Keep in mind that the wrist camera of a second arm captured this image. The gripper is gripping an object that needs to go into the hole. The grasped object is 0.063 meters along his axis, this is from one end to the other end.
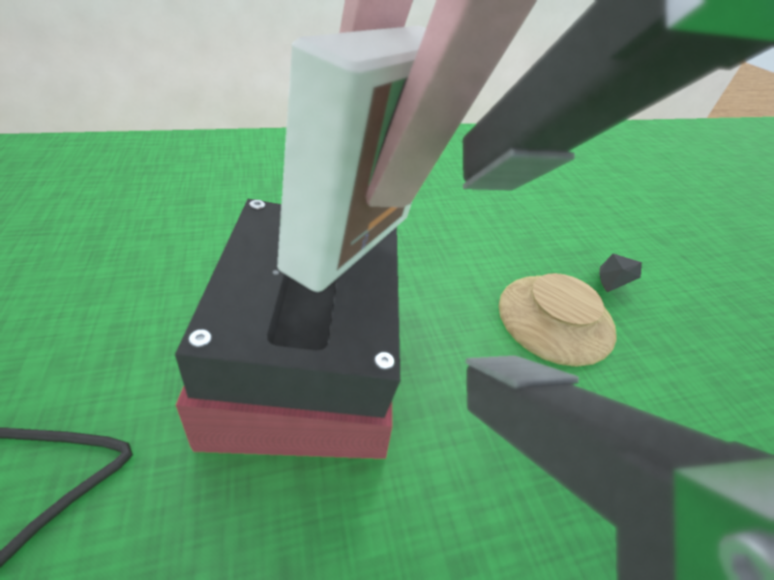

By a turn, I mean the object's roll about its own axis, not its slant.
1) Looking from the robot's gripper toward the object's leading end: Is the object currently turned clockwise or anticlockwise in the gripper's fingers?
anticlockwise
